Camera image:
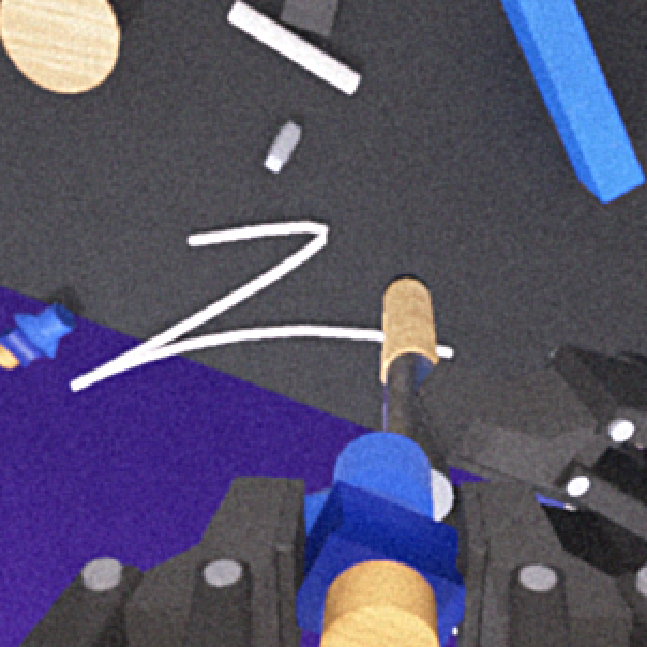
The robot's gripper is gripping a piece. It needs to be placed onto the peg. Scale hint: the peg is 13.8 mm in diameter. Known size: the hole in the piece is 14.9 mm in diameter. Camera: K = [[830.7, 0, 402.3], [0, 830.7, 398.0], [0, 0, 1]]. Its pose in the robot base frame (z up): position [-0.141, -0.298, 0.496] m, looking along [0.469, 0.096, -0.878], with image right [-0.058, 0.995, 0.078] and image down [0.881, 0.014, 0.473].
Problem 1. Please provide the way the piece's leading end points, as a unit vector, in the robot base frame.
[0.06, 0.07, -1.00]
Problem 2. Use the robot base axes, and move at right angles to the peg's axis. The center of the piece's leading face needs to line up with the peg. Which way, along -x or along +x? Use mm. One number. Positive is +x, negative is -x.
5
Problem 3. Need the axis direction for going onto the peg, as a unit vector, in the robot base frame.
[0.06, 0.07, -1.00]
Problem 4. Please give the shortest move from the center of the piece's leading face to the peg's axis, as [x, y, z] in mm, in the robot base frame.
[5.3, 6.9, 0.8]
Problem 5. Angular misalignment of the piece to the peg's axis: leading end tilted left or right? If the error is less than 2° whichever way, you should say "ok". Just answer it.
ok
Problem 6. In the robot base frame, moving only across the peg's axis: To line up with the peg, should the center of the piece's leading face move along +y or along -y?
+y
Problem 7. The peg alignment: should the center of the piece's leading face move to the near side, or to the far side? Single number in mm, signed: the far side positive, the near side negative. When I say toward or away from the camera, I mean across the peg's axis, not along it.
6
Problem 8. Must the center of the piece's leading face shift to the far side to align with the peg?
Yes
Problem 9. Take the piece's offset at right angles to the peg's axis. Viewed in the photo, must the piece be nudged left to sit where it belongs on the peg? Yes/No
No
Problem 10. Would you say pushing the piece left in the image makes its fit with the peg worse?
Yes
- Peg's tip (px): (417, 497)
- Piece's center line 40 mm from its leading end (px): (380, 610)
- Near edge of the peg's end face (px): (417, 466)
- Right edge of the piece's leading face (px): (430, 473)
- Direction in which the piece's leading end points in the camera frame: [-0.01, -0.42, 0.91]
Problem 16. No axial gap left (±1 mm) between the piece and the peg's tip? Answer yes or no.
Yes
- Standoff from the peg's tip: 1 mm
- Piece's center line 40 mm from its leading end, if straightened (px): (380, 610)
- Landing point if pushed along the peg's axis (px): (383, 472)
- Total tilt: 0°
